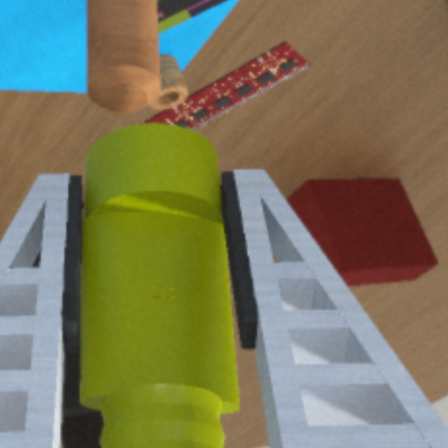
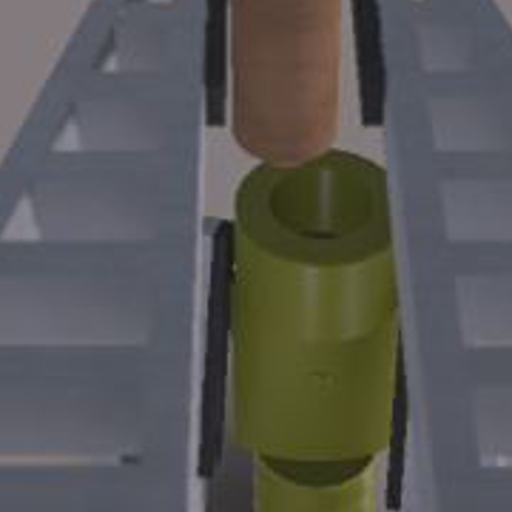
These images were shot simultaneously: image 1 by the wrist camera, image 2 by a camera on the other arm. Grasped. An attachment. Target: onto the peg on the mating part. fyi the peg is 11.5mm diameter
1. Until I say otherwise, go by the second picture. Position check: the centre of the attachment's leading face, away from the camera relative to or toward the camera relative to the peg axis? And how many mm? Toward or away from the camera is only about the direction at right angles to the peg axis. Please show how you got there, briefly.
The second picture: leading end at (321, 202), peg at (284, 143)
The first picture: leading end at (151, 160), peg at (123, 99)
Let g be the gap along the axis, d the offset away from the second picture's camera, and s the offset to the right in the second picture
s ≈ 4.2 mm
In the second picture it looks 6.5 mm out along the axis: 0.77 g - 0.63 d + 0.01 s = 6.5
In the first picture it looks 9.3 mm out along the axis: 0.8 g + 0.59 d + 0.09 s = 9.3
Solving: g = 9.8 mm, d = 1.8 mm
So: away, 1.8 mm
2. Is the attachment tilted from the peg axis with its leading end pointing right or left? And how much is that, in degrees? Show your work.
Leading end at (321, 202)
50 mm back along its center line: (314, 499)
If it were straight, that would be at (314, 499)
The difference has a component of 0.0 px left
At about 7.7 px/mm, that's 0.0 / 7.7 = 0.0 mm
Its rear end leans asin(0.0 / 50) = 0° that way
So: 0°
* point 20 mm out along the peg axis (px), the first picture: (126, 211)
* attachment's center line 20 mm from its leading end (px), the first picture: (155, 280)
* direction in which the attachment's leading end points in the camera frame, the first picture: [-0.01, -0.84, 0.54]
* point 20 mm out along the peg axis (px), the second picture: (283, 279)
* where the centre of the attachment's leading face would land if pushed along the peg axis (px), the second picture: (322, 134)
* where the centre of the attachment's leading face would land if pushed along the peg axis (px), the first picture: (149, 107)
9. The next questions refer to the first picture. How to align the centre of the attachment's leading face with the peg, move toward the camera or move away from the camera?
toward
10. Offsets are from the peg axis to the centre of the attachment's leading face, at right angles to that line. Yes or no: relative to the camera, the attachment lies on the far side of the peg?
Yes
